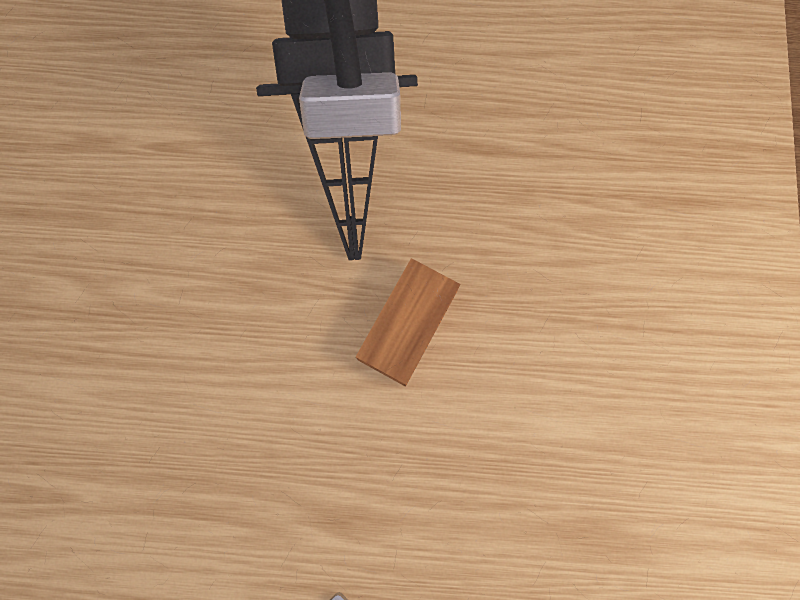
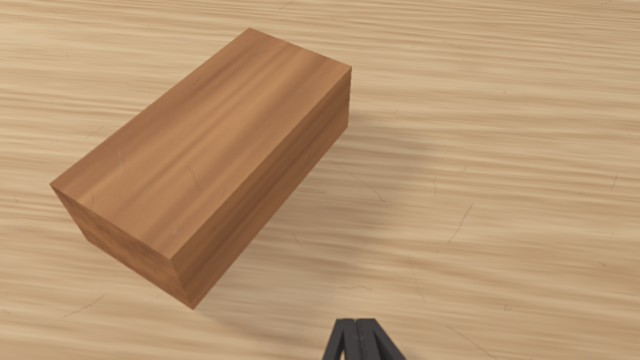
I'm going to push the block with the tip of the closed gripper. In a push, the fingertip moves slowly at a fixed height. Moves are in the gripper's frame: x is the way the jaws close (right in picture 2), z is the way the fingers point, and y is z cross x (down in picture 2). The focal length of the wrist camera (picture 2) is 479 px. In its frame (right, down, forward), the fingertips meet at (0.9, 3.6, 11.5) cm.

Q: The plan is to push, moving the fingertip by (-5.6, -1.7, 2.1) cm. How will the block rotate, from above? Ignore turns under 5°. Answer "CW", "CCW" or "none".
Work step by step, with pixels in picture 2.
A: The push goes from (355, 327) to (145, 236).
In picture 2, it goes mostly left.
The center of mass is at (224, 150). Projected to the push's height, it's at (228, 165).
The push's line passes below the center of mass.
Pushing left, below the center of mass, turns it clockwise.
Answer: CW
